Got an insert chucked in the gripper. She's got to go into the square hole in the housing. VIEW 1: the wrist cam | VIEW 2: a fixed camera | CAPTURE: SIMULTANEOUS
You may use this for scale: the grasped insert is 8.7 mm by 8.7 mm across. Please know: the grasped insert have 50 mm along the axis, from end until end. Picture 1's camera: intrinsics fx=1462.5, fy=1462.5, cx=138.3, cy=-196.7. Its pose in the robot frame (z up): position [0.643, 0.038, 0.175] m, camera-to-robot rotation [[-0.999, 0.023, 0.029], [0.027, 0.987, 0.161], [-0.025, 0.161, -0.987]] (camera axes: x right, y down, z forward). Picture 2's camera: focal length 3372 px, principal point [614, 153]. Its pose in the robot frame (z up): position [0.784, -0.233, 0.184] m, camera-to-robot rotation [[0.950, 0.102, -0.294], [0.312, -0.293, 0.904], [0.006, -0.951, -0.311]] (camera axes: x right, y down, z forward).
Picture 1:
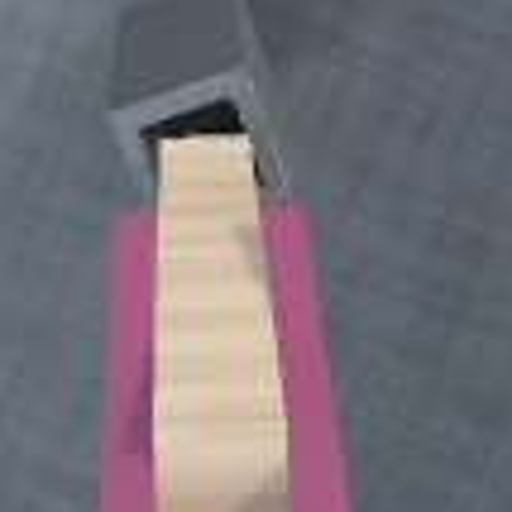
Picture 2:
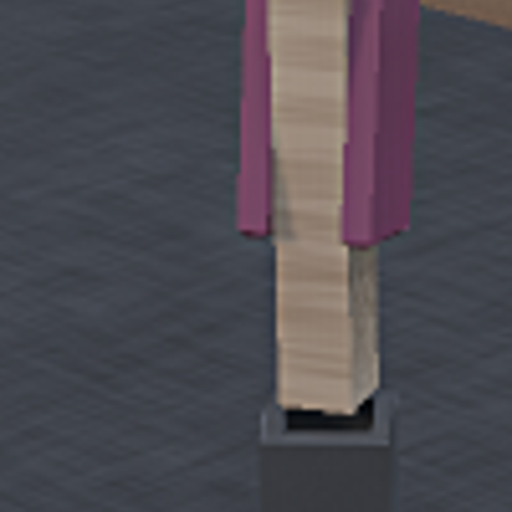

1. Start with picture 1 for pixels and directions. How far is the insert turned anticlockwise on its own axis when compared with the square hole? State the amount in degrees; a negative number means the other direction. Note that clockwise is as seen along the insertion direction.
-17
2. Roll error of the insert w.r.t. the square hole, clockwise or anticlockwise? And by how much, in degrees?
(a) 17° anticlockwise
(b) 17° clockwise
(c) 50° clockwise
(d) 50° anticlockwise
b
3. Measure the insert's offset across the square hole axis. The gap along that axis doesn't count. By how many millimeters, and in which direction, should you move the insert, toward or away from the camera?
1.4 mm toward the camera
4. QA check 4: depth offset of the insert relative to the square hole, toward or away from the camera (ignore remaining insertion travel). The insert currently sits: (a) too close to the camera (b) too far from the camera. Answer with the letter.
b
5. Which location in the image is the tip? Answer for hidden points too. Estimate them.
[207, 178]
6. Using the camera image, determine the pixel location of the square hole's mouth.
[201, 157]
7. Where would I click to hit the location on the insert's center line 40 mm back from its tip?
[218, 406]
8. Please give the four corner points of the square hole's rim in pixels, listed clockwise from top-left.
[137, 129], [230, 97], [264, 185], [172, 217]
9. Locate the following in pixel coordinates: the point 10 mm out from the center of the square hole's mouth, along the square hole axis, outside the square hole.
[203, 200]
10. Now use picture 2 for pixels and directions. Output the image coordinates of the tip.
[329, 395]
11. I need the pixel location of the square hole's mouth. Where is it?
[328, 415]
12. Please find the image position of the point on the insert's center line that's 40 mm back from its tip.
[321, 62]
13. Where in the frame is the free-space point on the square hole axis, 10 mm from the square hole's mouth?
[327, 333]
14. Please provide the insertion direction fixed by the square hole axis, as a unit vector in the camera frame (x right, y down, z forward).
[-0.01, 0.95, 0.31]
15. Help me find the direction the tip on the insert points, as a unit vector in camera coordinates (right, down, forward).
[-0.01, 0.95, 0.31]
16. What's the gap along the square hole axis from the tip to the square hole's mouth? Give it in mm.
1.8 mm
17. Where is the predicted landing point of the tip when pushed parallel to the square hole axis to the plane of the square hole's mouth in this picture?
[329, 410]
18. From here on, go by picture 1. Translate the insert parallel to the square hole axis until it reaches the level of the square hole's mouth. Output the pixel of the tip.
[206, 171]
